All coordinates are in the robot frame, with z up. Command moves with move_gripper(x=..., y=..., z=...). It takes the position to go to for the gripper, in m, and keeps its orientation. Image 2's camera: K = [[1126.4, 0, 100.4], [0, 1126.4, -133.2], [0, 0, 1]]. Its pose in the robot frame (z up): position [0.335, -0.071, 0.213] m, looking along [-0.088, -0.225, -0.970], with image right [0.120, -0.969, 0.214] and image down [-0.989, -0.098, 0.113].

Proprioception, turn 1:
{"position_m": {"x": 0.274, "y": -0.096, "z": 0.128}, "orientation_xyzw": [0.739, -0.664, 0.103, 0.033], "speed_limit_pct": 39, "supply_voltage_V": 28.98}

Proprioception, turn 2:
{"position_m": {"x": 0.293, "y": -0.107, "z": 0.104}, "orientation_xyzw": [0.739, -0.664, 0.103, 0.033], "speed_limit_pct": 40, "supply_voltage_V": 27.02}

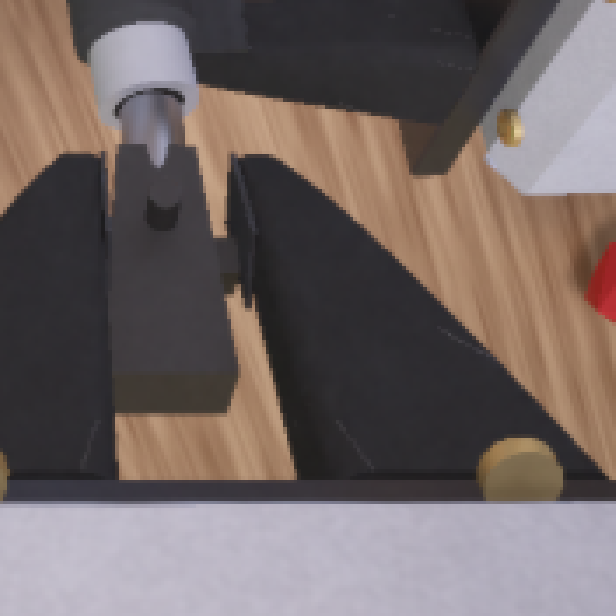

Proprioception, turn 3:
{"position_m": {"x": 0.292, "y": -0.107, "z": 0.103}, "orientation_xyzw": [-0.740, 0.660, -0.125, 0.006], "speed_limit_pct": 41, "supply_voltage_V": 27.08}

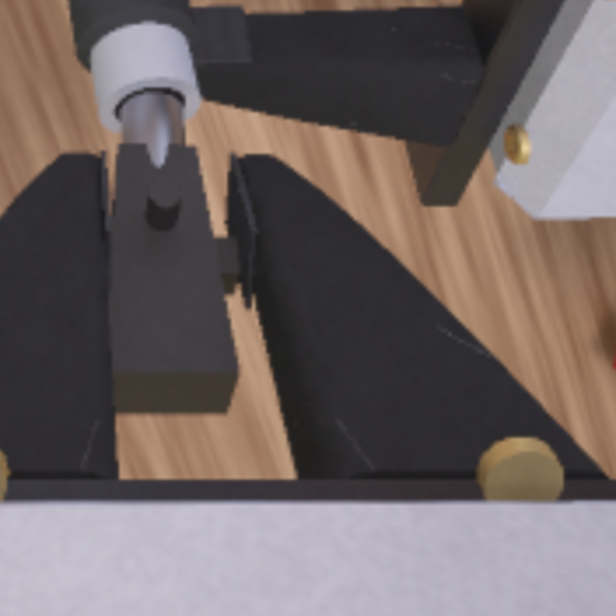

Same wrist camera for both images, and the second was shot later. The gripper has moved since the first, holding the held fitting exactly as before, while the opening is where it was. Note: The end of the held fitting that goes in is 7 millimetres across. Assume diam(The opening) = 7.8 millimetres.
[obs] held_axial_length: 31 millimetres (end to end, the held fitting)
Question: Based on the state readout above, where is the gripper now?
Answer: {"x": 0.292, "y": -0.107, "z": 0.103}
